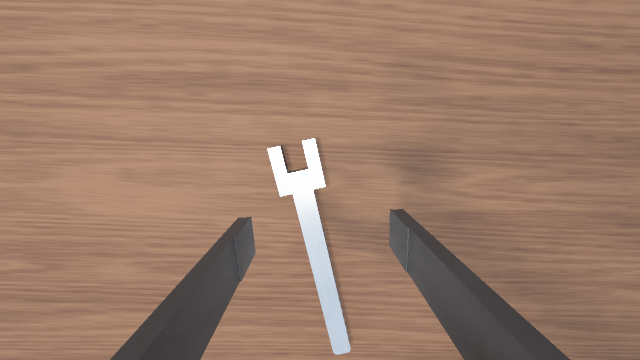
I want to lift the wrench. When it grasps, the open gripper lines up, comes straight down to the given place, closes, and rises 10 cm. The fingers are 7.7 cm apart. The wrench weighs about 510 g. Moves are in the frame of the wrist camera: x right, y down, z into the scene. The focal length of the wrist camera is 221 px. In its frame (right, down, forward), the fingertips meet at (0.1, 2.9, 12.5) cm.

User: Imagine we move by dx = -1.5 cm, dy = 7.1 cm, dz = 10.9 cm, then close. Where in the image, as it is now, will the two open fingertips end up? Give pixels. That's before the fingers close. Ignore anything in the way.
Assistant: (270, 276) and (343, 272)

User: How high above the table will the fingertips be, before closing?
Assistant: 0.6 cm

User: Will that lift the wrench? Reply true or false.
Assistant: true
